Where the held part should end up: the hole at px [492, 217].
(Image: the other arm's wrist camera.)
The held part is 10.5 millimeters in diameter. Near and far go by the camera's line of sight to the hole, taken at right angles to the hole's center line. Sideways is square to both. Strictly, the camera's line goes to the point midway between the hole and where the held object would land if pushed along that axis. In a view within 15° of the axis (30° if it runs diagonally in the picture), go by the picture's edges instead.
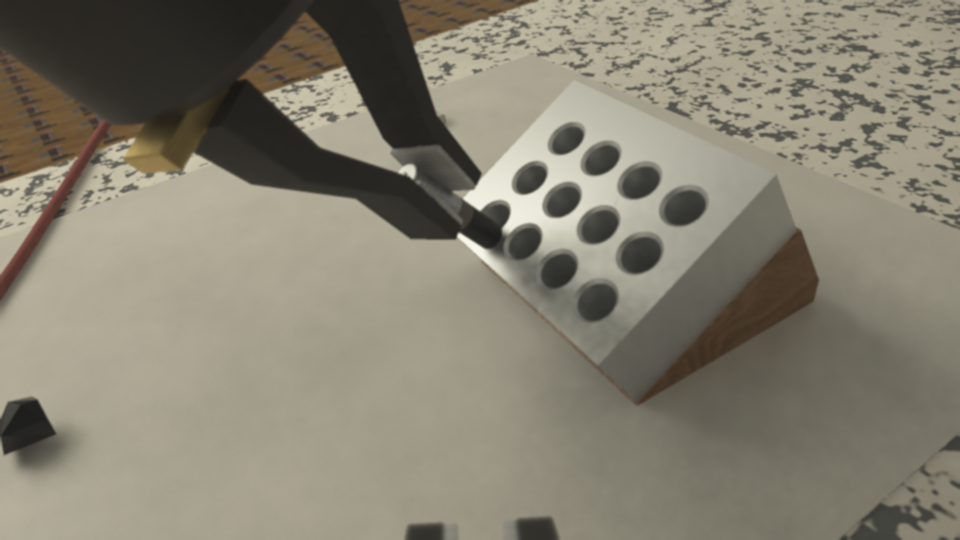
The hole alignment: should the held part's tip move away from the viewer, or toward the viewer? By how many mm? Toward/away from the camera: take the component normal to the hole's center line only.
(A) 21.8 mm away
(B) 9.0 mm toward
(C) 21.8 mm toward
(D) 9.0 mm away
D
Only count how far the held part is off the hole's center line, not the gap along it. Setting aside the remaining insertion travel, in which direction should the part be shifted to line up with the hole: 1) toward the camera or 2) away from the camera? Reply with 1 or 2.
2
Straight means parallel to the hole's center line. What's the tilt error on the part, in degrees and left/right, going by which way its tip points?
9° right
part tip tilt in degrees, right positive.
9
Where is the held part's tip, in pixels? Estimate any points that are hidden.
(491, 236)
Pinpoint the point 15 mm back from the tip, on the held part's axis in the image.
(464, 218)
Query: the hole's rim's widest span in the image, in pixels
35 px
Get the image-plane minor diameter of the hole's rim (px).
24 px
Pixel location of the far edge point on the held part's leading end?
(485, 229)
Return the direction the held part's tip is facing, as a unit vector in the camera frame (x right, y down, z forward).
[0.63, 0.39, 0.67]
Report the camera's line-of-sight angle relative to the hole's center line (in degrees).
48°
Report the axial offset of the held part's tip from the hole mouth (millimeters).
1.9 mm
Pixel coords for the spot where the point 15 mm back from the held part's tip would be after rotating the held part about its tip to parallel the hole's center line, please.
(469, 213)
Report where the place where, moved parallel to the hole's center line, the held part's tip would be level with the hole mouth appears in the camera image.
(494, 239)
